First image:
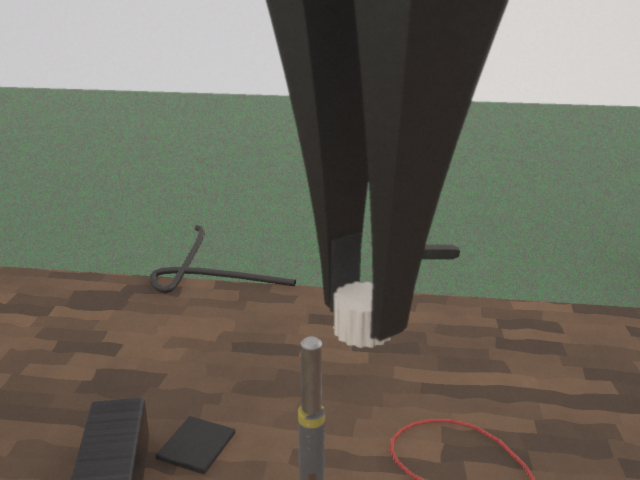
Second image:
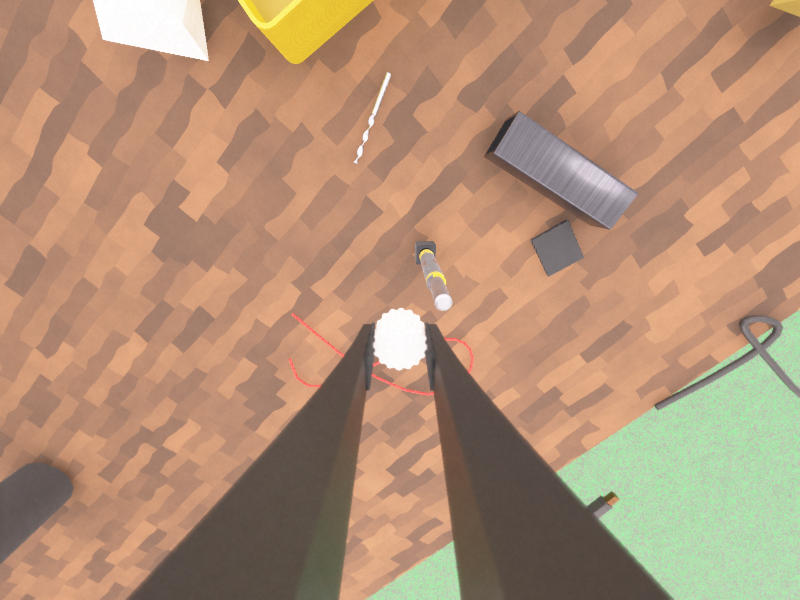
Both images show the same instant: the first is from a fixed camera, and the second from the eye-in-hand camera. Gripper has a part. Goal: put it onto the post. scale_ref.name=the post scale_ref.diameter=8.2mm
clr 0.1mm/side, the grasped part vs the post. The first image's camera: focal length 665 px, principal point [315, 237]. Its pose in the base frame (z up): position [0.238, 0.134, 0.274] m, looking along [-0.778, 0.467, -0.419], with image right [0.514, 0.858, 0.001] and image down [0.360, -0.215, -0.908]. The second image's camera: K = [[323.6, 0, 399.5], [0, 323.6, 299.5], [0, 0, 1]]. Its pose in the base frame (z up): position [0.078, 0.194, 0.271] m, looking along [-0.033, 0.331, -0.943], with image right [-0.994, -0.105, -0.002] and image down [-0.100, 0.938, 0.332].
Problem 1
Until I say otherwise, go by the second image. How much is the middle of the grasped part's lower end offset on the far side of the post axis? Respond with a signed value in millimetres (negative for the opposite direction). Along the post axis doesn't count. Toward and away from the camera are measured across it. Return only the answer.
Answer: 5
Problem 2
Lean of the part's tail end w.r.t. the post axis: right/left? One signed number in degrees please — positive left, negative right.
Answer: 0
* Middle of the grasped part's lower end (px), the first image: [363, 330]
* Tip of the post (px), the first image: [311, 340]
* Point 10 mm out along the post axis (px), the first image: [311, 318]
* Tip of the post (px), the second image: [443, 303]
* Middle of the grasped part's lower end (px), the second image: [400, 331]
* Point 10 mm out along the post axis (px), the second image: [446, 311]
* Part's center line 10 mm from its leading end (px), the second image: [400, 341]
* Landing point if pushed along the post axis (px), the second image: [400, 320]
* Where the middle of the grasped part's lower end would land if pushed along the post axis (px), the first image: [362, 357]
